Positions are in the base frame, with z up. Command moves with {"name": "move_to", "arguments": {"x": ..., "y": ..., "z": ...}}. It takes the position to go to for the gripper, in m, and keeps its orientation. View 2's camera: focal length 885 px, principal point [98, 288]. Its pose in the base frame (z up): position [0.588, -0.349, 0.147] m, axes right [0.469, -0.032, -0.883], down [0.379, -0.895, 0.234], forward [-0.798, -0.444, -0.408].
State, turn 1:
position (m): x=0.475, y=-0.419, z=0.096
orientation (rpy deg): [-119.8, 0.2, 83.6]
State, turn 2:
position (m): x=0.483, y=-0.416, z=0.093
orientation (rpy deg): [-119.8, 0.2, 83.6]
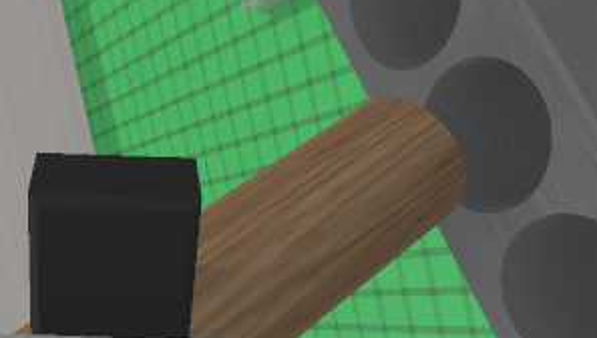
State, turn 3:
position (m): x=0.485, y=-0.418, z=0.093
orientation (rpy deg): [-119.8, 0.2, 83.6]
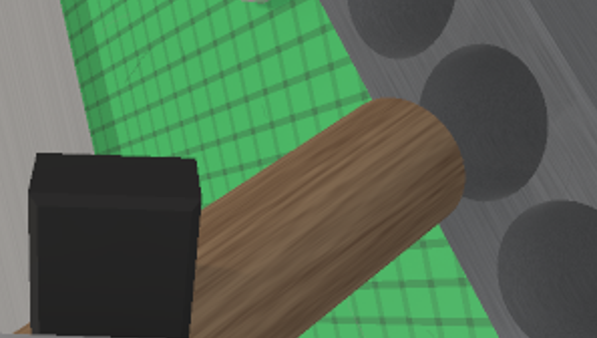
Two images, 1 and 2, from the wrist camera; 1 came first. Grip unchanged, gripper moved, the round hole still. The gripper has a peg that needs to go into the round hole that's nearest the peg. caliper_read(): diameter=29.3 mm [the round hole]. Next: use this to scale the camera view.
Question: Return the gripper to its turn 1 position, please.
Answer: {"name": "move_to", "arguments": {"x": 0.475, "y": -0.419, "z": 0.096}}

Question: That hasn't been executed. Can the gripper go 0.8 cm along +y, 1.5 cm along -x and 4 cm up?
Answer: {"name": "move_to", "arguments": {"x": 0.470, "y": -0.410, "z": 0.133}}
